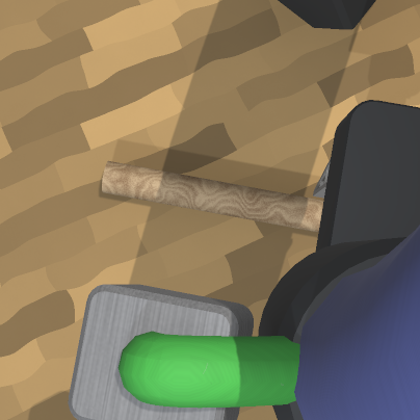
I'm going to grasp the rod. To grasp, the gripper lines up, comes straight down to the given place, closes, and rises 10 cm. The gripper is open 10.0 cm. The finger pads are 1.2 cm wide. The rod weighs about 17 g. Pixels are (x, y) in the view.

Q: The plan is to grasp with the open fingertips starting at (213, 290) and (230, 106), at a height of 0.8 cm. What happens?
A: It's held firmly, and lifts cleanly.
